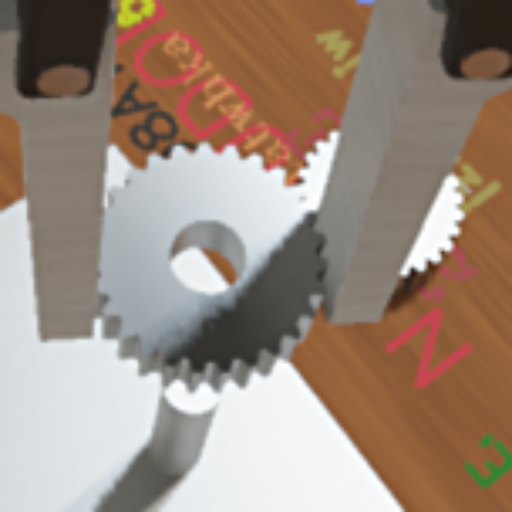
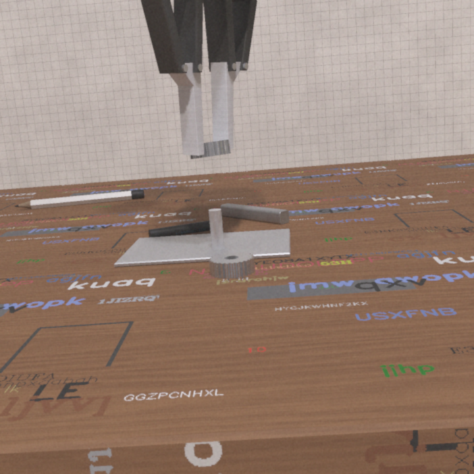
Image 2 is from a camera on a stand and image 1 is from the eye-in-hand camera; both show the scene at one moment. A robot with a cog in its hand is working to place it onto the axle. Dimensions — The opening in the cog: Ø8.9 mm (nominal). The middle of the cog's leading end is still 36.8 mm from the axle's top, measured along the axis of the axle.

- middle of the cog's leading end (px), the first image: (201, 282)
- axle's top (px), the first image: (193, 383)
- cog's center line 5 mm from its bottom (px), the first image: (205, 268)
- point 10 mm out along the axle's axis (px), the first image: (200, 355)
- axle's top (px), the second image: (214, 209)
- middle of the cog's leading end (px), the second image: (210, 156)
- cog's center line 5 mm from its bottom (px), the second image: (209, 149)
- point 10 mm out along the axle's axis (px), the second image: (213, 195)
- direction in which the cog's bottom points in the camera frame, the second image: [0.14, 0.98, 0.14]
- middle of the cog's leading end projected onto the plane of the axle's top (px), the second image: (215, 208)
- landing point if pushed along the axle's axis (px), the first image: (174, 394)
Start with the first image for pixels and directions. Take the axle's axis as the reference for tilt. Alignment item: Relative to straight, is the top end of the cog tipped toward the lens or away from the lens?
The top end is tipped 6° toward the lens.
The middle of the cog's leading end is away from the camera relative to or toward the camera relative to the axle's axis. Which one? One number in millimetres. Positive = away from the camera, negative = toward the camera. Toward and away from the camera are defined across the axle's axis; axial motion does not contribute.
-2.4
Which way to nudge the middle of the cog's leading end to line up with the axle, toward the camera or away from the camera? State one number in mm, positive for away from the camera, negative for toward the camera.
2.4
